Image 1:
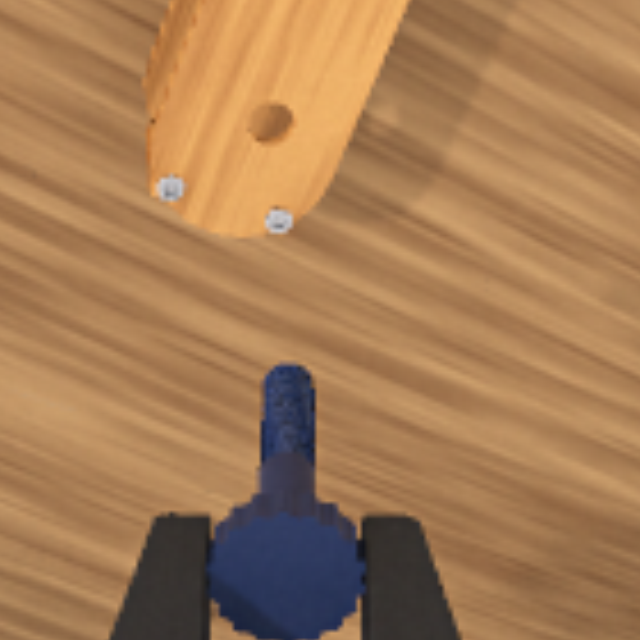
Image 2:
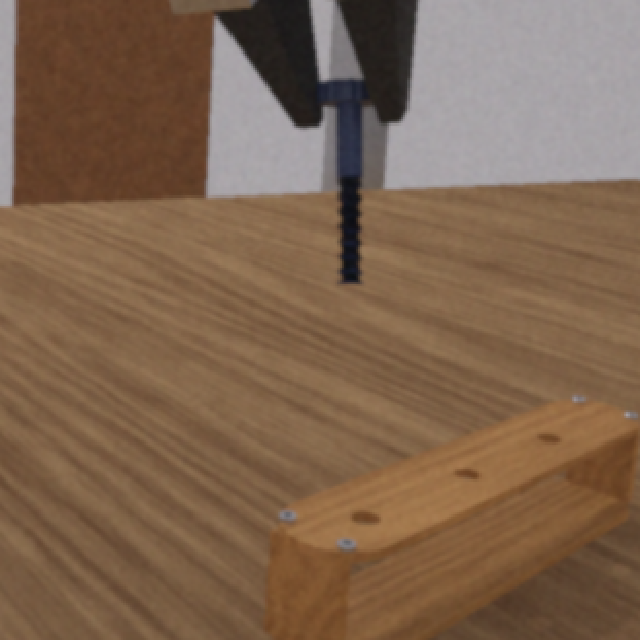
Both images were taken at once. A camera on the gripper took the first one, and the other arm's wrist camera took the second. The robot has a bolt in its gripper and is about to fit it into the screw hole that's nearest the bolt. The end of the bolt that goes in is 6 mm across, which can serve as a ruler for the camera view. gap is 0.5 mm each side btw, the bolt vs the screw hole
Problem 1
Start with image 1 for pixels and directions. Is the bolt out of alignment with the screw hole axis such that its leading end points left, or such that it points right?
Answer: right

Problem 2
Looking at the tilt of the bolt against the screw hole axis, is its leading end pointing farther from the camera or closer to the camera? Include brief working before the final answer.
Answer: Leading end at (288, 384)
30 mm back along its center line: (286, 510)
If it were straight, that would be at (327, 545)
The difference has a component of 40.9 px closer to the camera
At about 7.67 px/mm, that's 40.9 / 7.67 = 5.3 mm
Its rear end leans asin(5.3 / 30) = 10° that way, so its leading end points farther from the camera
Answer: farther

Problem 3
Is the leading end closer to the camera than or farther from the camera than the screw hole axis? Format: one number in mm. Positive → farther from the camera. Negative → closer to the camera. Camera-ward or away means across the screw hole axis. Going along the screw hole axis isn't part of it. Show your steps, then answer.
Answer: Image 1: leading end at (288, 384), screw hole at (271, 123)
Image 2: leading end at (350, 283), screw hole at (365, 518)
Let g be the gap along the axis, d the offset away from image 1's camera, and s the offset to the right in image 1
s ≈ -6.6 mm
In image 1 it looks 29.9 mm out along the axis: 0.4 g + 0.92 d + 0.04 s = 29.9
In image 2 it looks 48.3 mm out along the axis: 0.91 g - 0.42 d - 0.03 s = 48.3
Solving: g = 56.6 mm, d = 8.2 mm
Answer: 8.2

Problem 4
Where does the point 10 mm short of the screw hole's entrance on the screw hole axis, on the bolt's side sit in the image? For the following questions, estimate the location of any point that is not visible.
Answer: (279, 149)

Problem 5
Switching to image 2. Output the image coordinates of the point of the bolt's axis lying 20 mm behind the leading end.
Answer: (349, 190)

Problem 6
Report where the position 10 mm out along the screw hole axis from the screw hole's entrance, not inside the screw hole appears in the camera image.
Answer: (368, 477)

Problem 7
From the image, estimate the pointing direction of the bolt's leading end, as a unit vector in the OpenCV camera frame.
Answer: [0.00, 1.00, -0.02]

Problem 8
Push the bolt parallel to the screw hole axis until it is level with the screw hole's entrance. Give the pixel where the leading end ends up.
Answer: (332, 530)

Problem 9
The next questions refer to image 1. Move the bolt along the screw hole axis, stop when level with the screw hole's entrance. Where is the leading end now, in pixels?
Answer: (241, 181)
